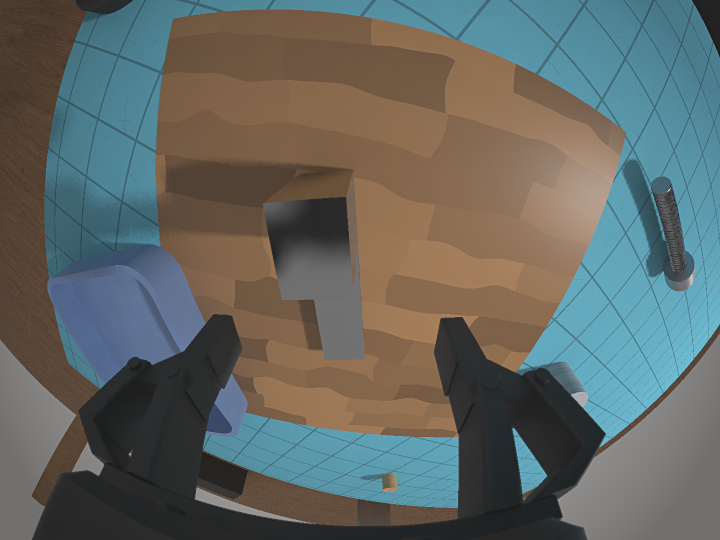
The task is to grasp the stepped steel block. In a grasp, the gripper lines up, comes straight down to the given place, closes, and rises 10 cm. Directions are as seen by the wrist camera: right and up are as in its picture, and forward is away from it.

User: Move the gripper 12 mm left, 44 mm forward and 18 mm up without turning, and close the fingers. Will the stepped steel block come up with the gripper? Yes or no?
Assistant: Yes

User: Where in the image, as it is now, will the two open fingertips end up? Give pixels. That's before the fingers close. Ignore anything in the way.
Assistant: (250, 276) and (387, 276)
